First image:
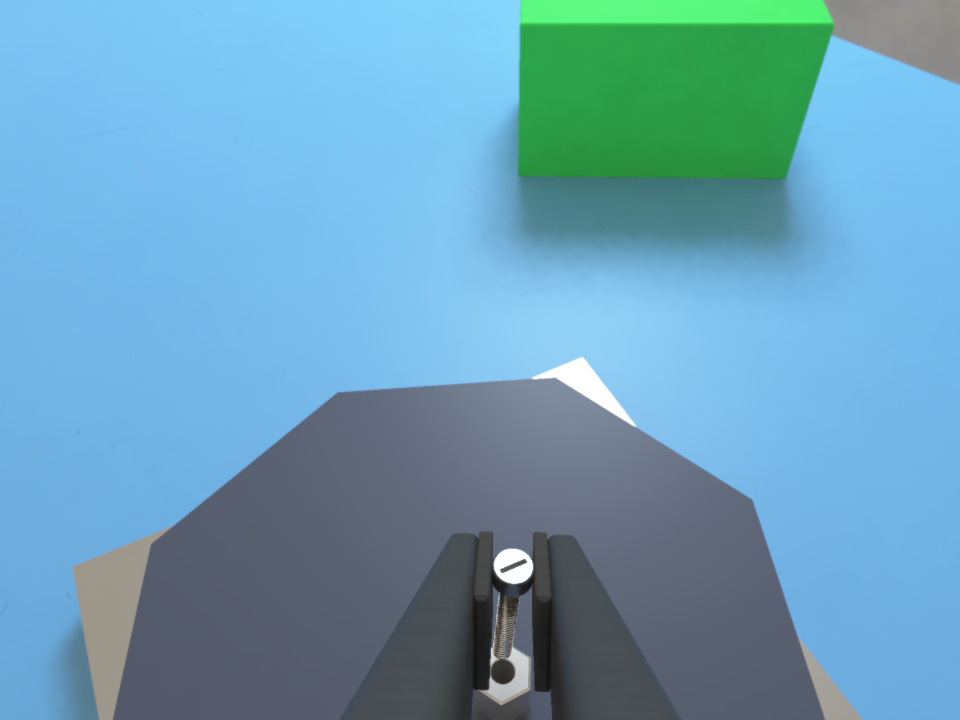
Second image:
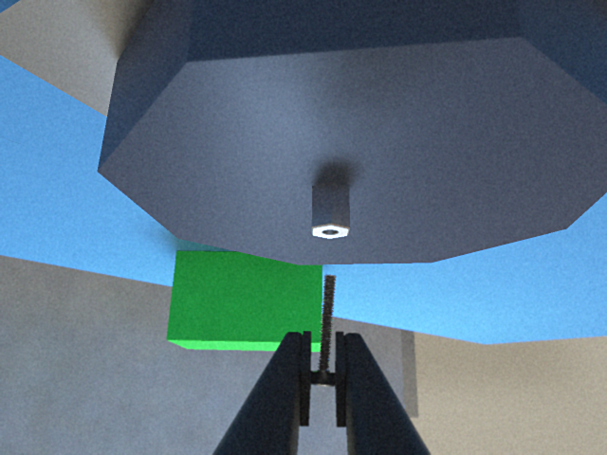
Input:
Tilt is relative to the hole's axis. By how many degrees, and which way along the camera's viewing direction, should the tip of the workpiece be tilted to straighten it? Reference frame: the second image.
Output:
5° away from the camera

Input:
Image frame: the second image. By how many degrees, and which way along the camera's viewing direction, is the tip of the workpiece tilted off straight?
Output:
5° toward the camera

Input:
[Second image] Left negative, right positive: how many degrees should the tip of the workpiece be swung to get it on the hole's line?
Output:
-4°

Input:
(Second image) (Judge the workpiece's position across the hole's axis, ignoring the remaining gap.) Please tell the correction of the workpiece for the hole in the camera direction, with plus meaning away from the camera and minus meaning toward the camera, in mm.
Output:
+1 mm

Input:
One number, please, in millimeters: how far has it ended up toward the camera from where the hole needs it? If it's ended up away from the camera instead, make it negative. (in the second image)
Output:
+1 mm

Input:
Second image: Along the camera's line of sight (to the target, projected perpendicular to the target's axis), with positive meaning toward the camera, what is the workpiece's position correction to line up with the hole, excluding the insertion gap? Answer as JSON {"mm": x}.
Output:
{"mm": -1}
